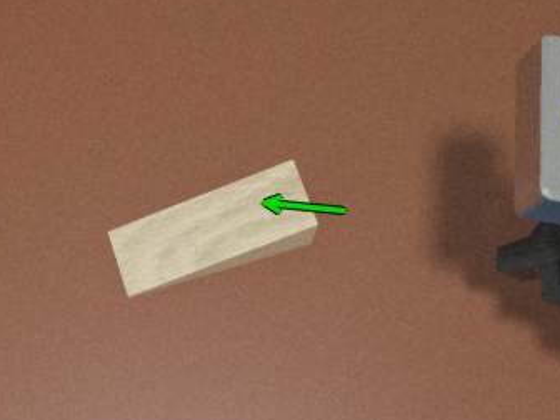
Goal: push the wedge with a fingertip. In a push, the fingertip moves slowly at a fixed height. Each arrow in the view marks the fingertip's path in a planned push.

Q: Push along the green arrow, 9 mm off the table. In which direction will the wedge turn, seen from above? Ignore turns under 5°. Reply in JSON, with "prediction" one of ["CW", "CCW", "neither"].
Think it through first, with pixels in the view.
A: The push goes from [343, 210] to [265, 202].
In the view, it goes mostly left.
The center of mass is at [235, 224].
The push's line passes above the center of mass.
Pushing left, above the center of mass, turns it counterclockwise.
Answer: {"prediction": "CCW"}
